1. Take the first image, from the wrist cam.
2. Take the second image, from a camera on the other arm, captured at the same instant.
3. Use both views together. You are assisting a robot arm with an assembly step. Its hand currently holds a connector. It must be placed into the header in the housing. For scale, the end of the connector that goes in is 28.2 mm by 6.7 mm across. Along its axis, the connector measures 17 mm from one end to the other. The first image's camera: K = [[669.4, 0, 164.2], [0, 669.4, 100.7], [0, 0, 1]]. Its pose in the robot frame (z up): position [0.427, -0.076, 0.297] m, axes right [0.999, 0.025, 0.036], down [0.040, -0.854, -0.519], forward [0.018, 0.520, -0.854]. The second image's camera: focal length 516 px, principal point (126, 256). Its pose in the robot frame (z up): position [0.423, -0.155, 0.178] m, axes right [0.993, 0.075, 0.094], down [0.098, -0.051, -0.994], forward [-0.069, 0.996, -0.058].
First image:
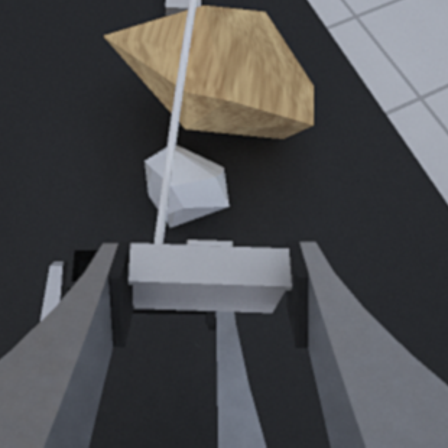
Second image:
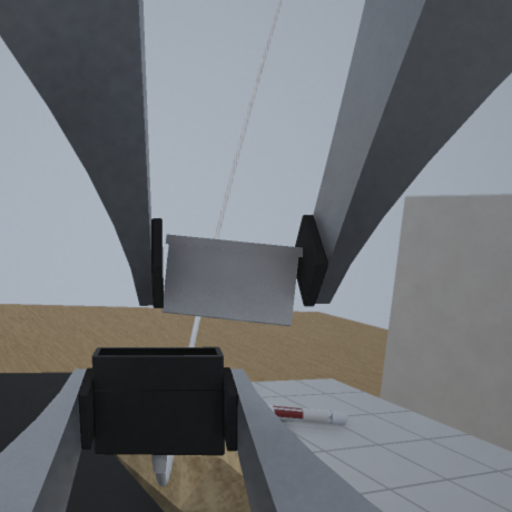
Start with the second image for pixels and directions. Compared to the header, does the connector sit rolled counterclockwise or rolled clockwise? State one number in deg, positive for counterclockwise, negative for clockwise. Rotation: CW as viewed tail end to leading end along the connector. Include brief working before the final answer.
Across its leading end, its midline runs from (161, 310) to (287, 324)
Matched to the header, that would run from (161, 310) to (287, 324)
So it's rolled about 0°
Answer: 0
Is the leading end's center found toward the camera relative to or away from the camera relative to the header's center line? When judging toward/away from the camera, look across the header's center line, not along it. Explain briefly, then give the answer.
The second image: leading end at (224, 317), header at (157, 351)
The first image: leading end at (202, 294), header at (135, 265)
Let g be the gap along the axis, d the offset away from the second image's camera, and s the offset to the right in the second image
s ≈ 15.8 mm
In the second image it looks 7.4 mm out along the axis: 0.97 g + 0.23 d - 0.01 s = 7.4
In the first image it looks -10.4 mm out along the axis: 0.32 g + 0.86 d - 0.4 s = -10.4
Solving: g = 9.8 mm, d = -8.4 mm
Answer: toward
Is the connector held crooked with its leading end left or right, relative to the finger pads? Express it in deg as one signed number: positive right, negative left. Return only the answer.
-7
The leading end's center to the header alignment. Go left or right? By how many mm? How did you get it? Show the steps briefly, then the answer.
Leading end at (224, 317), header at (157, 351)
Gap along the axis ≈ 9.9 mm
Pushed straight in, it lands at (224, 361)
Its miss has a component of 67.1 px right
Scale that way ≈ 4.26 px/mm
Offset = 67.1 / 4.26 = 15.8 mm
Answer: 15.8 mm left
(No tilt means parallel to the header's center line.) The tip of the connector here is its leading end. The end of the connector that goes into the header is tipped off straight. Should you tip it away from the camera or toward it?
away
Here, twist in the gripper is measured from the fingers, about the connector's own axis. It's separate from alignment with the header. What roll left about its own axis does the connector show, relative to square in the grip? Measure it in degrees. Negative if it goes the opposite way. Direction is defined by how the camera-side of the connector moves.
0
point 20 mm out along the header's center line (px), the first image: (123, 235)
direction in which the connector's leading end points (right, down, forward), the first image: [-0.04, 0.56, 0.83]
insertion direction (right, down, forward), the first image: [0.08, 0.52, 0.85]
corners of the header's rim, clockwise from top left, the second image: (101, 348), (215, 348), (218, 355), (97, 355)
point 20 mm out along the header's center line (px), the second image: (155, 270)
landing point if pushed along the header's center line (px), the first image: (203, 306)
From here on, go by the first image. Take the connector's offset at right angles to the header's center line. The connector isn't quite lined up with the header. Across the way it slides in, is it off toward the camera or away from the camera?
toward
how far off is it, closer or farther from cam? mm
closer, 13.0 mm
